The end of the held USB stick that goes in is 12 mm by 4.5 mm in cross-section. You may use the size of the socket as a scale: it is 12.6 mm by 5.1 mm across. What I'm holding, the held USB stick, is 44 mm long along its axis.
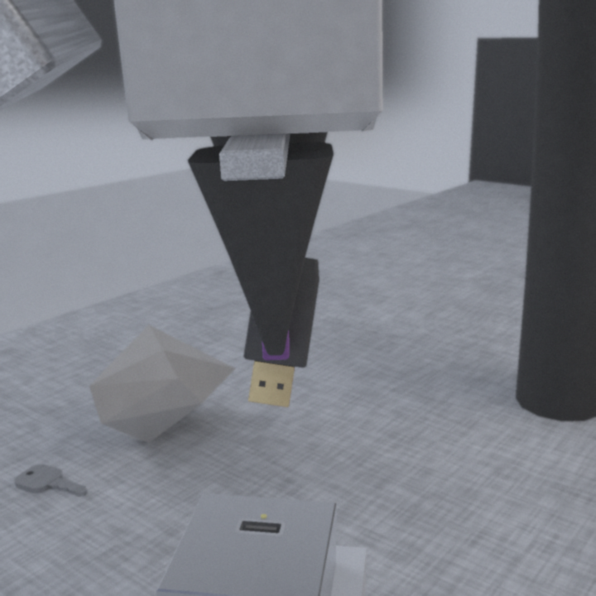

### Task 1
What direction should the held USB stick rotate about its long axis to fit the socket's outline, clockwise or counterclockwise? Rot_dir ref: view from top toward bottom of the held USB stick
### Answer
Clockwise
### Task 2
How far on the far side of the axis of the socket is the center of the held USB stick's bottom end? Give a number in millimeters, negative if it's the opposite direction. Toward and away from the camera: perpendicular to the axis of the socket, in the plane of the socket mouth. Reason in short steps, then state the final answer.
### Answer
Bottom at [268, 403], socket at [260, 527]
Gap along the axis ≈ 41.8 mm
Pushed straight in, it lands at [271, 525]
Its miss has a component of 1.4 px away from the camera
Scale that way ≈ 1.96 px/mm
Offset = 1.4 / 1.96 = 0.7 mm
Answer: 0.7
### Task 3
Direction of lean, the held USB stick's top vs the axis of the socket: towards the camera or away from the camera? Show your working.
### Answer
If it were straight, the held USB stick would be seen about 63° from end-on
It's seen about 84° from end-on
Its top leans 84 - 63 = 21° away from the camera, so its bottom points towards the camera
Answer: Away
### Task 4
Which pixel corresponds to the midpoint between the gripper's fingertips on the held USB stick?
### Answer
[278, 336]
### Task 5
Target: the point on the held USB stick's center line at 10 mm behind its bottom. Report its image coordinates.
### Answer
[273, 369]
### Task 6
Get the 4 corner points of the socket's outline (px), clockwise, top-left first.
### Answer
[242, 520], [281, 523], [279, 533], [238, 530]
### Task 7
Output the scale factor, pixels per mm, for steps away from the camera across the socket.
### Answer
2.0
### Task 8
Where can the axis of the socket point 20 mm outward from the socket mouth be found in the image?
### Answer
[258, 470]
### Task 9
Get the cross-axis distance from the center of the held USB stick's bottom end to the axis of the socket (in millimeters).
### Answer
3.6
